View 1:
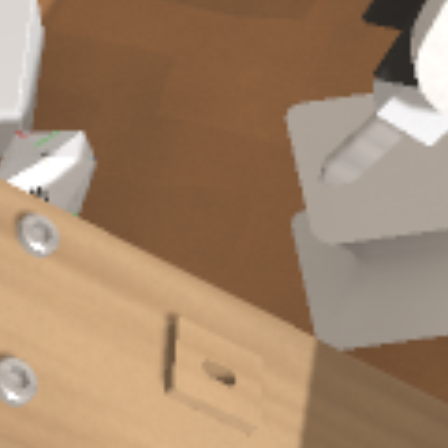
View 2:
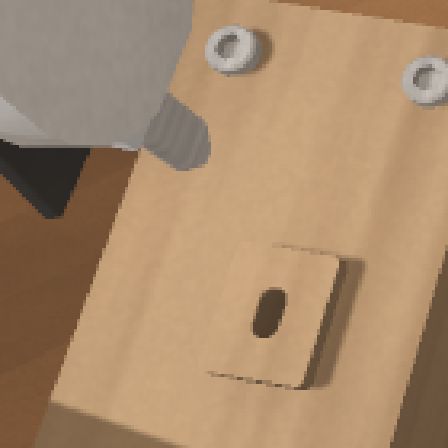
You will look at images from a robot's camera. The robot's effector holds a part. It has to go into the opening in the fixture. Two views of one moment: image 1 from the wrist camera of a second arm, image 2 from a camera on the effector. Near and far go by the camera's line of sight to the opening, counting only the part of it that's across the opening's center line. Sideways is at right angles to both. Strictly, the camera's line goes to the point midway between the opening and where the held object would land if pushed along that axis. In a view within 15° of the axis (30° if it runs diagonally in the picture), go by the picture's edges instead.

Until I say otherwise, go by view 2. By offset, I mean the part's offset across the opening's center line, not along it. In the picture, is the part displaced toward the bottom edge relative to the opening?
No

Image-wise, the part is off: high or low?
High

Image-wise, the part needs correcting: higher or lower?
Lower

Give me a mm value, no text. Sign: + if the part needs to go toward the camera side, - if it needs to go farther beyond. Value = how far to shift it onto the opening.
-3.2

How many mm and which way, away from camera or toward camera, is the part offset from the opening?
3.2 mm toward the camera.
